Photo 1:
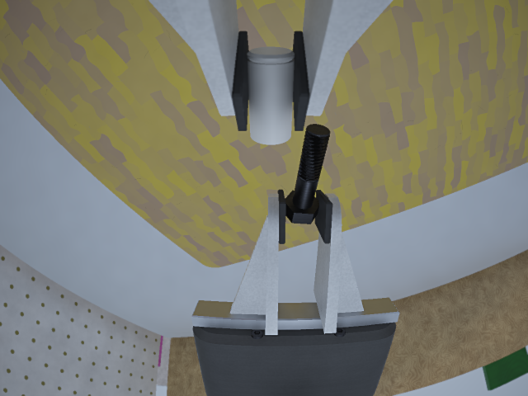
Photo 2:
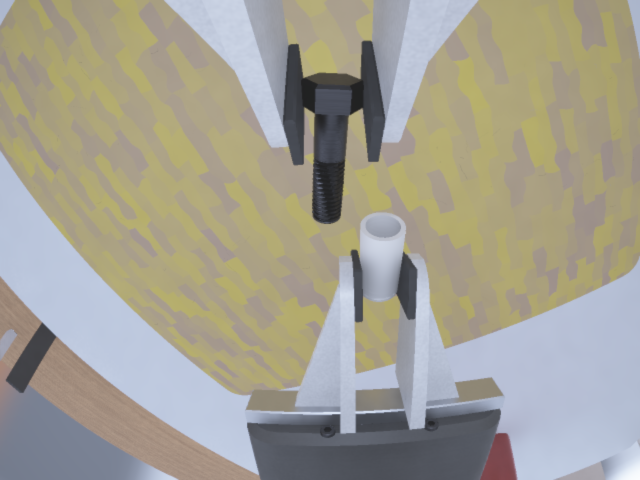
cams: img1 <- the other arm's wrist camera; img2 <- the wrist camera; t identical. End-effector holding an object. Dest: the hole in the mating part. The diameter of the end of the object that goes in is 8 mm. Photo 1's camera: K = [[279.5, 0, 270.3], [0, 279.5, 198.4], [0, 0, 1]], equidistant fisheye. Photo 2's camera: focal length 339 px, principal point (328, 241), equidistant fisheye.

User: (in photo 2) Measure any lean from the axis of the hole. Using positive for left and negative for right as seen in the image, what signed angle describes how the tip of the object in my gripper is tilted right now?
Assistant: 5°
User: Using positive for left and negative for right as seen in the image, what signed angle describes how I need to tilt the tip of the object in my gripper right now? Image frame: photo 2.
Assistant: -5°
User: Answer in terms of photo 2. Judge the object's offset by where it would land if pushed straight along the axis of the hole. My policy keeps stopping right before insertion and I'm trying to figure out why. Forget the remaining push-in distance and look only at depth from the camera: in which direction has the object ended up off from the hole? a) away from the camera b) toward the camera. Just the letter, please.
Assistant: a
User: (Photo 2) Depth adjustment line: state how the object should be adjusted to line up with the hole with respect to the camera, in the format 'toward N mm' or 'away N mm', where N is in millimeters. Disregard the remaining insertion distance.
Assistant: toward 4 mm
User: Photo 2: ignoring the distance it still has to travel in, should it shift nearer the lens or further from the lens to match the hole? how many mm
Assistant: nearer the lens, 4 mm
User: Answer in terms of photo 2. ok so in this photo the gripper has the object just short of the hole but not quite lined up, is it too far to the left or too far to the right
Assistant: too far to the left
